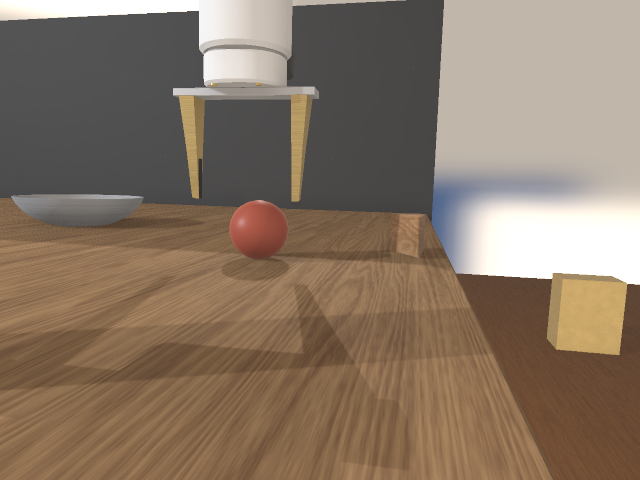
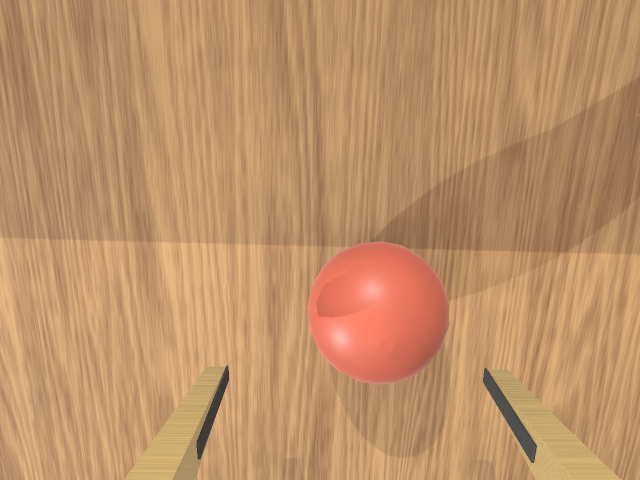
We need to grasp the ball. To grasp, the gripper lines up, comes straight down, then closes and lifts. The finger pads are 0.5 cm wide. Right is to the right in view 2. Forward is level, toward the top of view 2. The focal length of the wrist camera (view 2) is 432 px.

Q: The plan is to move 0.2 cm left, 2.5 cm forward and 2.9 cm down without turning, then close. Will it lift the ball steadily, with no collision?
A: No

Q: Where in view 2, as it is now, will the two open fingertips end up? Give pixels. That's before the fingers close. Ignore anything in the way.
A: [237, 259] and [455, 261]
